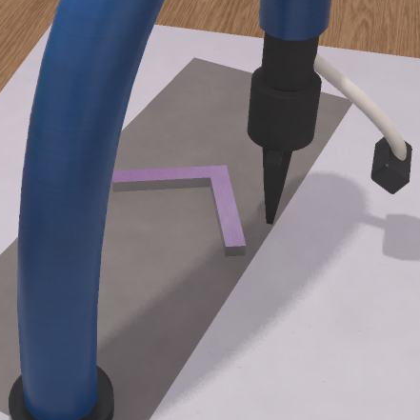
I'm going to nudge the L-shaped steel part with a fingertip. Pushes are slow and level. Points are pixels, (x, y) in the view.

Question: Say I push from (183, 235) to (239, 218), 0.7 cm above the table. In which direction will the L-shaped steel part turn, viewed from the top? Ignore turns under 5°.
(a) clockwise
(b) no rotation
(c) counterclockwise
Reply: c
